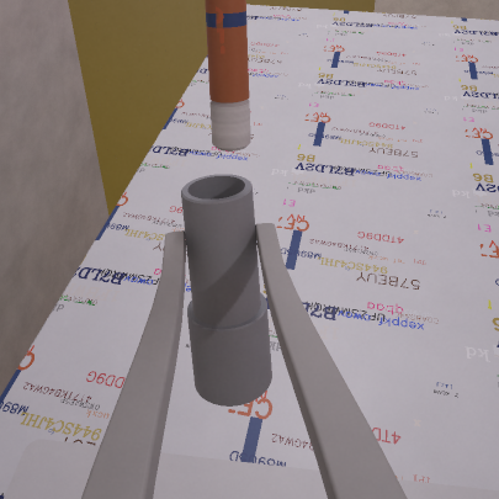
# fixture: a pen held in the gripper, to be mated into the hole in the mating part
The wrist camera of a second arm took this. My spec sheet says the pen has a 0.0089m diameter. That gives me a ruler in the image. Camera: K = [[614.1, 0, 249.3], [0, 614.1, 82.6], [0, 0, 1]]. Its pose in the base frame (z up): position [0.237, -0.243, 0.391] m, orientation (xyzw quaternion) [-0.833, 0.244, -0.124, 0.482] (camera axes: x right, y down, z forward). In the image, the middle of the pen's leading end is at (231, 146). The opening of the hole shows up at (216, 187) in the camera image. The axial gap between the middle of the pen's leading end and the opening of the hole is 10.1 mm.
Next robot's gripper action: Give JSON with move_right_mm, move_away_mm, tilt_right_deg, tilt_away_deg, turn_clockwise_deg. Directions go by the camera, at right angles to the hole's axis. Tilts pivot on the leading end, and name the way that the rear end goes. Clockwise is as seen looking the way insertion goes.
{"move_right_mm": -4.3, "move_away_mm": 0.9, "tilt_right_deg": -2, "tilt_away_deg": 0, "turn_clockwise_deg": 0}

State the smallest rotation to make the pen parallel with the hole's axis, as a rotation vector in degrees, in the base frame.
[-1, -2, 1]

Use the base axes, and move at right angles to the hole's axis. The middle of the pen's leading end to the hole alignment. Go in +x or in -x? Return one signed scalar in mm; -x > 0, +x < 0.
3.5

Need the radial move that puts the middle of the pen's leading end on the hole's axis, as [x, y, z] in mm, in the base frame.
[-3.5, 2.7, -0.3]

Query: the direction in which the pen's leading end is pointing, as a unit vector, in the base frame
[-0.15, -0.25, -0.96]

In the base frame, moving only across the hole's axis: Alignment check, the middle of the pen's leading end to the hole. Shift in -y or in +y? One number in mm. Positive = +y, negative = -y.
2.7
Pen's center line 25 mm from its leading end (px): (227, 38)
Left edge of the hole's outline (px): (187, 189)
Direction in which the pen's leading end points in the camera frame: [0.03, 0.97, 0.23]
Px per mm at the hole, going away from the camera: 1.7
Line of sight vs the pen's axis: 71 deg
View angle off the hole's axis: 67 deg
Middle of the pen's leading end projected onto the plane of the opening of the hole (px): (235, 186)
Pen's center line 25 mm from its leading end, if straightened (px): (223, 39)
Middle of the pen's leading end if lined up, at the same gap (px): (212, 146)
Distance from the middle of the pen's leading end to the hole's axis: 4.4 mm
